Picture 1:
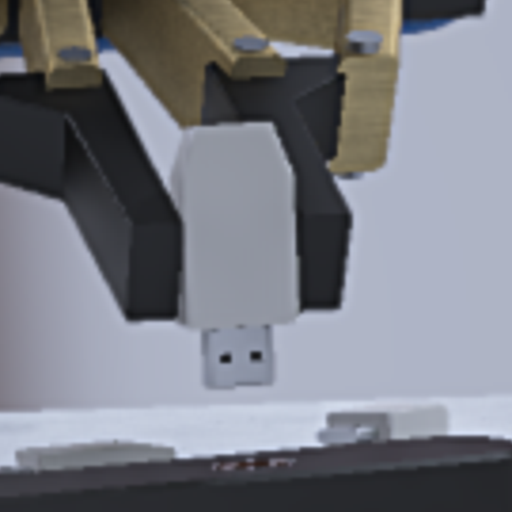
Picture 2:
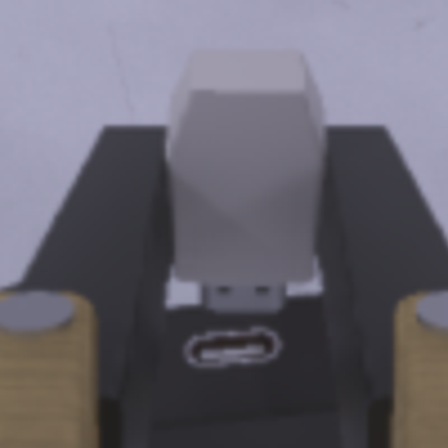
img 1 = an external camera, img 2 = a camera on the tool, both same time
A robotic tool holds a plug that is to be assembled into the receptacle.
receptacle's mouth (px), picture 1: [253, 464]
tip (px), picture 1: [239, 385]
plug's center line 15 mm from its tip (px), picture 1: [233, 255]
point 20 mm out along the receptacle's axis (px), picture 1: [247, 291]
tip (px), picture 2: [242, 301]
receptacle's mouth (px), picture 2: [232, 347]
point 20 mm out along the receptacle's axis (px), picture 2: [232, 215]
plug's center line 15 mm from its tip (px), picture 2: [244, 196]
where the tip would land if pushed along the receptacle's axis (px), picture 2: [242, 357]
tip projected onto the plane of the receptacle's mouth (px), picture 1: [241, 463]
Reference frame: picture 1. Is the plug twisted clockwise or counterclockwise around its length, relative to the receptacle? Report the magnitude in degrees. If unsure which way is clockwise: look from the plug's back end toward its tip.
7° clockwise
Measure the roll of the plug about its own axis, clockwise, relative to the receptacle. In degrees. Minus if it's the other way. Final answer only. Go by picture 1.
7
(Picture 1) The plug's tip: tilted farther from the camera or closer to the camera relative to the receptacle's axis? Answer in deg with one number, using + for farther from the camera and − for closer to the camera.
-1
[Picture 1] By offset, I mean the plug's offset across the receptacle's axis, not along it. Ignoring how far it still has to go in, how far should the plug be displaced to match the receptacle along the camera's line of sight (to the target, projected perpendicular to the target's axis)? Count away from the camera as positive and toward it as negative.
-1.0 mm
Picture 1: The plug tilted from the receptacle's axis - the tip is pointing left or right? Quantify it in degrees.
1° right
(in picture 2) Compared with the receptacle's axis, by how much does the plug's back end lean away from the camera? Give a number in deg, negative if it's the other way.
-1
